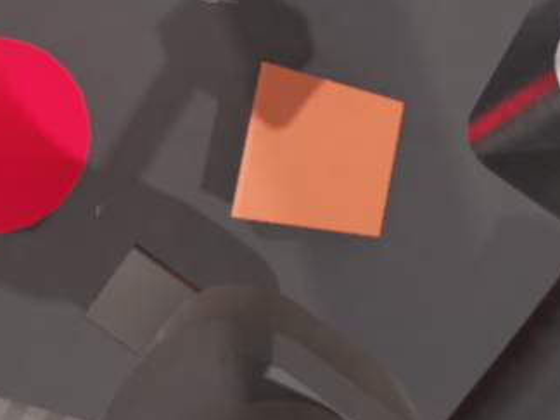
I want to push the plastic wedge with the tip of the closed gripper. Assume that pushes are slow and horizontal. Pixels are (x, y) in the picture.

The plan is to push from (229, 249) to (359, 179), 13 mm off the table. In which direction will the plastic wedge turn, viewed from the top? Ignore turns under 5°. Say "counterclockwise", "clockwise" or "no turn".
counterclockwise
